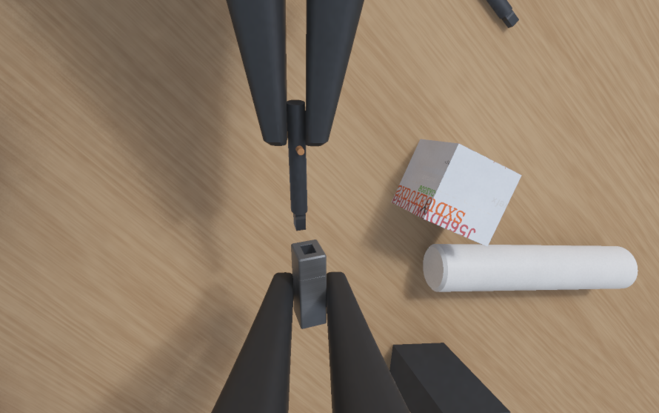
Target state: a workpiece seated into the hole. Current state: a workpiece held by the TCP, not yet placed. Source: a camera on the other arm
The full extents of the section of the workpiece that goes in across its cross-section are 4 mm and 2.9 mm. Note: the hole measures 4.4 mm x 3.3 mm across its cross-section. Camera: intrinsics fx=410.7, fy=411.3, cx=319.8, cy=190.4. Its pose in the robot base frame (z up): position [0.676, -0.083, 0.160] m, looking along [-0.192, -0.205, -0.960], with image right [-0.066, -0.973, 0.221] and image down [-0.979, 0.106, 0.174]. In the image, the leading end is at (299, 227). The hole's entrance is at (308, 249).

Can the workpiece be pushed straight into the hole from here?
Not yet. Roll the workpiece 4° counterclockwise, as seen from its tail end. Shift the workpiece 2.2 mm right and 8.0 mm closer to the camera. Then guide it straight in.
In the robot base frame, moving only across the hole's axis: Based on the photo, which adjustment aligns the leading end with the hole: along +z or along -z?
+z
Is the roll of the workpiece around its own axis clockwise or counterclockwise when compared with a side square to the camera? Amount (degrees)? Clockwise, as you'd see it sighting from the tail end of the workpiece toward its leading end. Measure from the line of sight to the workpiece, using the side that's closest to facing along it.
Can't tell exactly from this view: somewhere between 4° counterclockwise and 33° counterclockwise. A closer look or another angle would help.
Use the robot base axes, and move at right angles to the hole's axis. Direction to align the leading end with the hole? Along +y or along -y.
-y
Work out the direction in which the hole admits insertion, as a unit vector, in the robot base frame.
[-0.97, 0.00, -0.25]
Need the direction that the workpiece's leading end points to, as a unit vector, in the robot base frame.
[-0.97, 0.00, -0.25]
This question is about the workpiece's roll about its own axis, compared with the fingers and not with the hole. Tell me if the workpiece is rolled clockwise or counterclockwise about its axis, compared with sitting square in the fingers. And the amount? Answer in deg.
Unclear from this view: probably between 1° counterclockwise and 30° counterclockwise. I'd look again from closer, or from another side.
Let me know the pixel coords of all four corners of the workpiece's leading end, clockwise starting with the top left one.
(293, 224), (303, 223), (306, 229), (296, 231)
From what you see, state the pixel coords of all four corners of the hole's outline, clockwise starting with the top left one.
(300, 245), (311, 243), (316, 252), (304, 254)
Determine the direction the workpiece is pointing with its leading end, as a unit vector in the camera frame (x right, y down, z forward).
[0.01, 0.90, 0.43]
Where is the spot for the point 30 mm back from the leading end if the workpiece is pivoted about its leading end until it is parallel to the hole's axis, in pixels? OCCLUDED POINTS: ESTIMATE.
(296, 127)
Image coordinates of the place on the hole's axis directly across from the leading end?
(308, 241)
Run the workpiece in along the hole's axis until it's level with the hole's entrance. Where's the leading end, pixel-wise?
(300, 234)
